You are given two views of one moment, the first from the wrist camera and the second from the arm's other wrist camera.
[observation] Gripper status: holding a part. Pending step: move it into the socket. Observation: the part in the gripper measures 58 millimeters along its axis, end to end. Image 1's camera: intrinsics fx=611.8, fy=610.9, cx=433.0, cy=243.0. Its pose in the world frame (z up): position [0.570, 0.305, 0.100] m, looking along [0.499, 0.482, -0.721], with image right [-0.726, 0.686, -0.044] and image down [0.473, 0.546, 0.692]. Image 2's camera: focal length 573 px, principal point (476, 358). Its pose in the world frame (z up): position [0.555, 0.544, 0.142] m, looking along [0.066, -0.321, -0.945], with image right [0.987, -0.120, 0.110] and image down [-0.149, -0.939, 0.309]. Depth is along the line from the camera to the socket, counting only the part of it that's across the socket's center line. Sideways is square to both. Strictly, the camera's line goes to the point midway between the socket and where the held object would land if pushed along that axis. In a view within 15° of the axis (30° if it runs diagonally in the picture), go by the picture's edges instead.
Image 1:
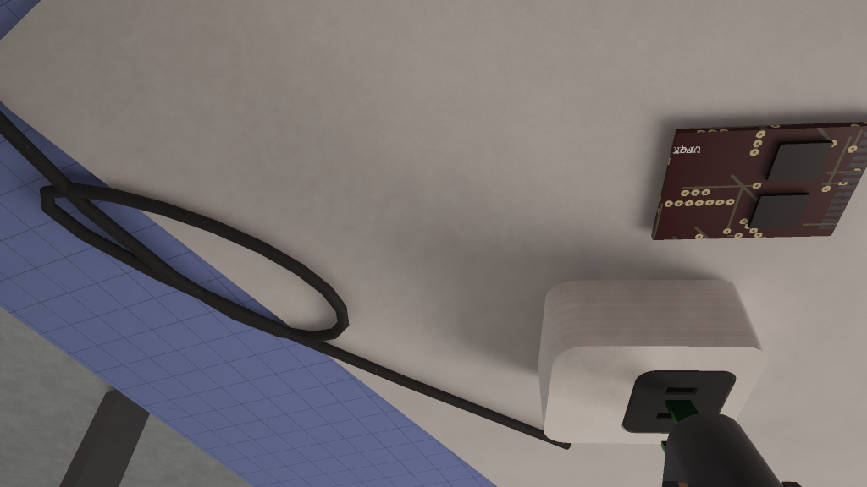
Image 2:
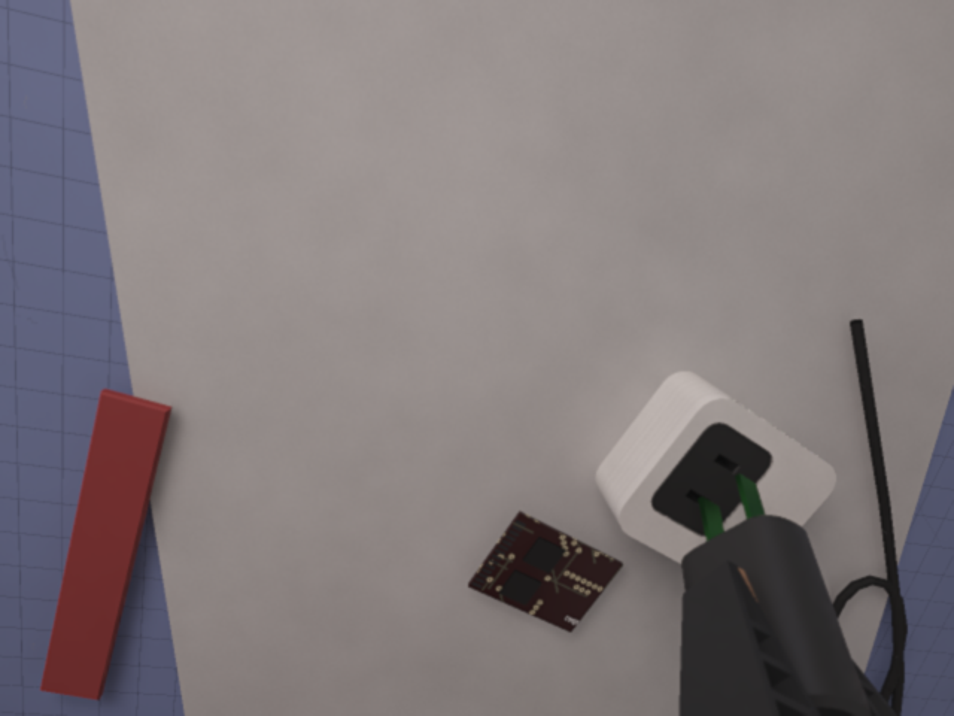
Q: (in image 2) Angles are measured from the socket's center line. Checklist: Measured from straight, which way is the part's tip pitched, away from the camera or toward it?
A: The tip is pitched 5° toward the camera.

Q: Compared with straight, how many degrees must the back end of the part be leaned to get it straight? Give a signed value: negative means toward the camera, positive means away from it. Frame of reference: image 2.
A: -5°

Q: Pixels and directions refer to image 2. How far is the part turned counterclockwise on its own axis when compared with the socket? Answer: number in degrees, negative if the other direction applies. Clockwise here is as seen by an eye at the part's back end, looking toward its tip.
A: 0

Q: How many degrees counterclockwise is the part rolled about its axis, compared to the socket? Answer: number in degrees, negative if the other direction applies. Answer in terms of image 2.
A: 0

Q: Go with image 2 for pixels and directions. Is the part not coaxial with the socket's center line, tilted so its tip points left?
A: No

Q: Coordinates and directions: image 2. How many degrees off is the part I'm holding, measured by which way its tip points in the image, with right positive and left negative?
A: 24°
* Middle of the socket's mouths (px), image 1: (675, 404)
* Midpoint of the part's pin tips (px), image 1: (675, 422)
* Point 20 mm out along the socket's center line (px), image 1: (695, 475)
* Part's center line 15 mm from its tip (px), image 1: (695, 459)
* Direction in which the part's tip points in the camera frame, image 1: [0.05, -0.32, 0.94]
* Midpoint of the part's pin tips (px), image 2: (726, 490)
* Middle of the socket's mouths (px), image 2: (712, 481)
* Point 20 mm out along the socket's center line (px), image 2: (752, 523)
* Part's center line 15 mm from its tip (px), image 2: (738, 538)
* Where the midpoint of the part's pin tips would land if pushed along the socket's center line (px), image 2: (717, 481)
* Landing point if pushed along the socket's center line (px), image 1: (670, 405)
